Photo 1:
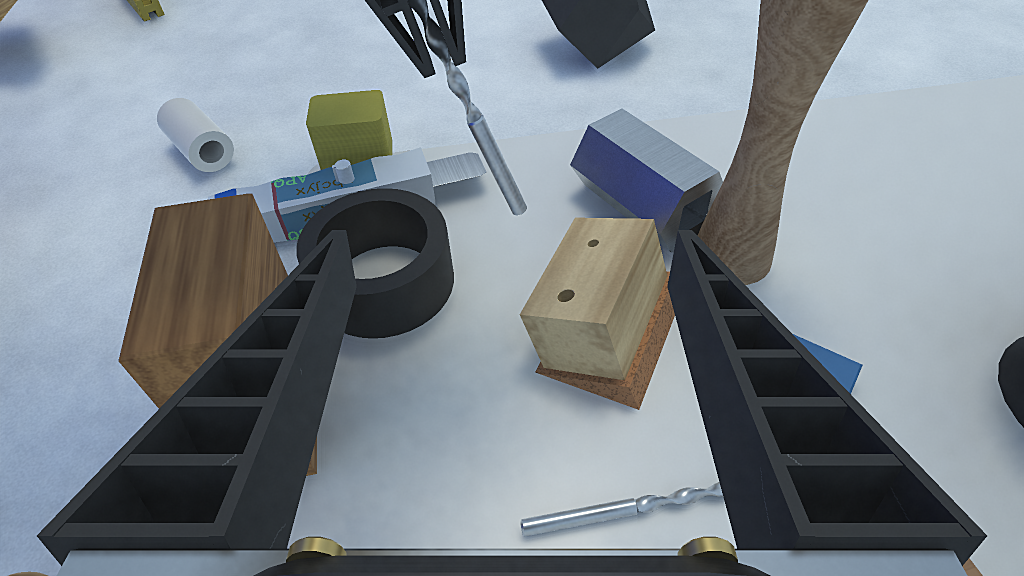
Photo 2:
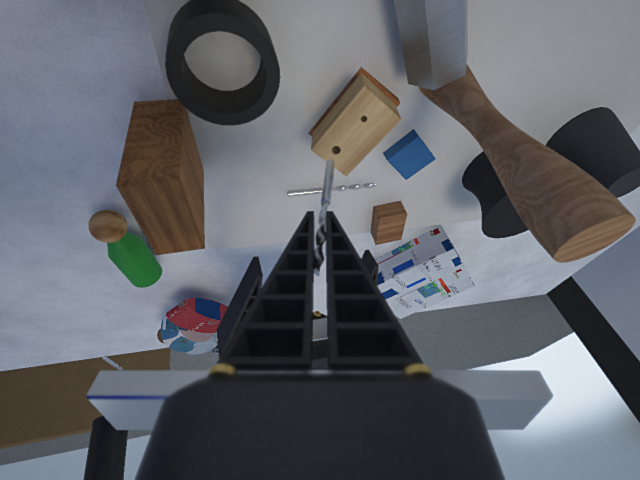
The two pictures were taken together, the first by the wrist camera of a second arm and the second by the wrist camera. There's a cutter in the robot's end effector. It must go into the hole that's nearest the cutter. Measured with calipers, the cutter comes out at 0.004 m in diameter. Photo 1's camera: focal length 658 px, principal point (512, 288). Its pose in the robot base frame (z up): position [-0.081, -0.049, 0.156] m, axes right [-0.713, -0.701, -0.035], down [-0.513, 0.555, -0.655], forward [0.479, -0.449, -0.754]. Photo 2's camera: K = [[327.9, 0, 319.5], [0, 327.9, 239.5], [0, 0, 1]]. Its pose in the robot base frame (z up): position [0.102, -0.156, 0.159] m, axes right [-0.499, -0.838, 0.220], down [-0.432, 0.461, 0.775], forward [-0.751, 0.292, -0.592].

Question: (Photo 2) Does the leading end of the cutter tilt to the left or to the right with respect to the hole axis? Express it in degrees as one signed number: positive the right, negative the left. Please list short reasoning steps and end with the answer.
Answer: Leading end at (330, 162)
50 mm back along its center line: (320, 244)
If it were straight, that would be at (329, 235)
The difference has a component of 9.9 px to the left
At about 2.98 px/mm, that's 9.9 / 2.98 = 3.3 mm
Its back end leans asin(3.3 / 50) = 4° that way, so its leading end points to the right
=> +4

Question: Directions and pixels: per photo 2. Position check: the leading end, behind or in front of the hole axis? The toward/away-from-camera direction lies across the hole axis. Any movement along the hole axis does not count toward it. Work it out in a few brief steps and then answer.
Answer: Photo 2: leading end at (330, 162), hole at (336, 150)
Photo 1: leading end at (520, 210), hole at (565, 295)
Let g be the gap along the axis, d the offset away from photo 2's camera, and s the offset to the right in photo 2
s ≈ -2.6 mm
In photo 2 it looks 5.3 mm out along the axis: 0.43 g + 0.9 d + 0.02 s = 5.3
In photo 1 it looks 23.4 mm out along the axis: 0.76 g - 0.65 d + 0.04 s = 23.4
Solving: g = 25.6 mm, d = -6.3 mm
=> in front

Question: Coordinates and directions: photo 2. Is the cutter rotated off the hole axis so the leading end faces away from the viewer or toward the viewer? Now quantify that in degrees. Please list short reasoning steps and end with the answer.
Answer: If it were straight, the cutter would be seen about 28° from end-on
It's seen about 33° from end-on
Its back end leans 33 - 28 = 5° away from the viewer, so its leading end points toward the viewer
=> 5° toward
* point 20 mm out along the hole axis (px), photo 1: (543, 237)
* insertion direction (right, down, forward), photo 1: [0.32, 0.71, 0.62]
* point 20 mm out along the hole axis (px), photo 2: (336, 169)
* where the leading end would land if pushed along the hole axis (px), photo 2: (330, 138)
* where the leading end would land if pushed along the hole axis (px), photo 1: (549, 285)
